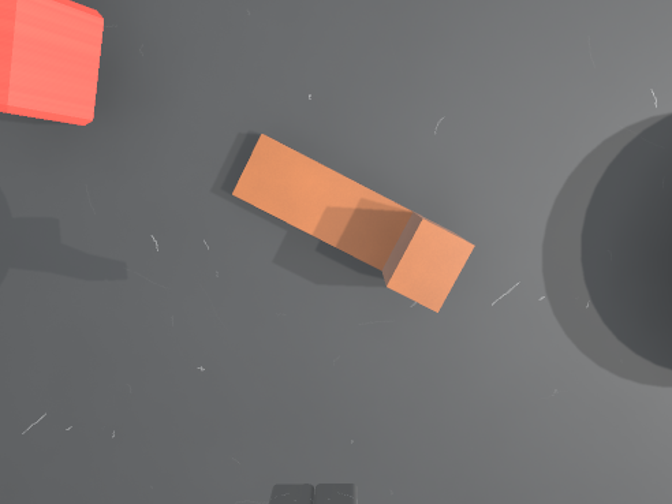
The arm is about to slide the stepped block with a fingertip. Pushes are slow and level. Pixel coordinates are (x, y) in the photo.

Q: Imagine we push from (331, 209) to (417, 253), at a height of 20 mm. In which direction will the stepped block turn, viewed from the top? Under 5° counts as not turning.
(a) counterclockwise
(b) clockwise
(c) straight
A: c
